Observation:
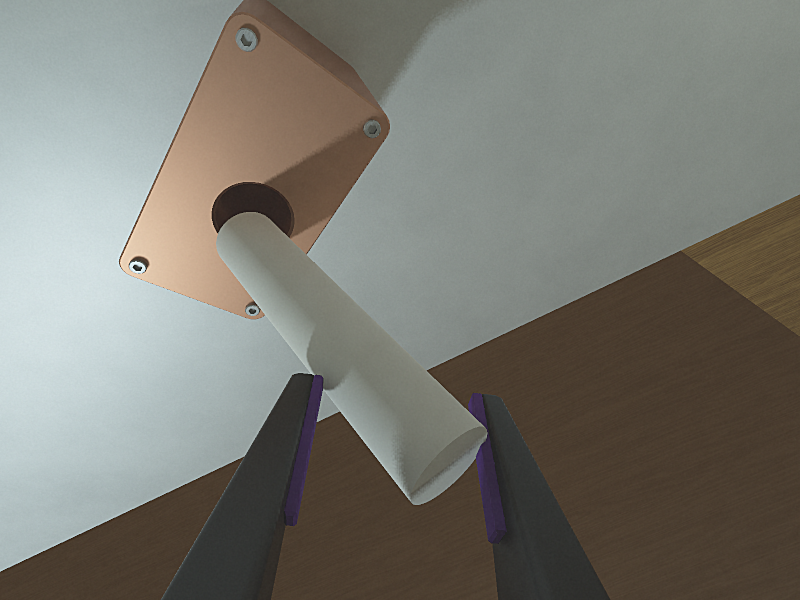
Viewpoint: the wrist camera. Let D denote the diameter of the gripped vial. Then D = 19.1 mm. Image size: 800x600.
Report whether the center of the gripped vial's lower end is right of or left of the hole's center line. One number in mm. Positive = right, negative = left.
-1.7

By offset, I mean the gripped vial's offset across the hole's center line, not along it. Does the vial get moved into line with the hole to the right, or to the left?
right

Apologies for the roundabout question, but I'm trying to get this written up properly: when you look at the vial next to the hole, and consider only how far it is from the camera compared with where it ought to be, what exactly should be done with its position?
Move it closer to the camera

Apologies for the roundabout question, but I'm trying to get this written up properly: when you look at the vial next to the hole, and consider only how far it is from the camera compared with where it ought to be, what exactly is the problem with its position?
It's too far from the camera

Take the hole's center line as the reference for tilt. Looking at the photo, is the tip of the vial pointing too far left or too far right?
It's pointing too far left.

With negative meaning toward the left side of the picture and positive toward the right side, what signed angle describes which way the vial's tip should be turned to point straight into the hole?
+25°

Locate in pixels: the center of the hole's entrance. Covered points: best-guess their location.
(254,219)

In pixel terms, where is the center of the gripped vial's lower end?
(246,239)

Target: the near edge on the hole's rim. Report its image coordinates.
(257,185)

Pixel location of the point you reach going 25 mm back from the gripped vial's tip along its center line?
(282,279)

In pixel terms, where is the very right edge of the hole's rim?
(291,225)

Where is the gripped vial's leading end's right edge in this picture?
(271,237)

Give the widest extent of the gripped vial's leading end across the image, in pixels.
56

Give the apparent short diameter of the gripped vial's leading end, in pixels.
47

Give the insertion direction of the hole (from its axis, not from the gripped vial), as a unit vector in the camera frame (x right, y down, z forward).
[-0.21, -0.61, 0.76]

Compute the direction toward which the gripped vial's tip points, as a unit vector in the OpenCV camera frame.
[-0.61, -0.54, 0.59]

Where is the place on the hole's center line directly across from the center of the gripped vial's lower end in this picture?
(253,225)

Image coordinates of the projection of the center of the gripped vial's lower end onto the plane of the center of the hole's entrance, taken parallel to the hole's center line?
(246,233)
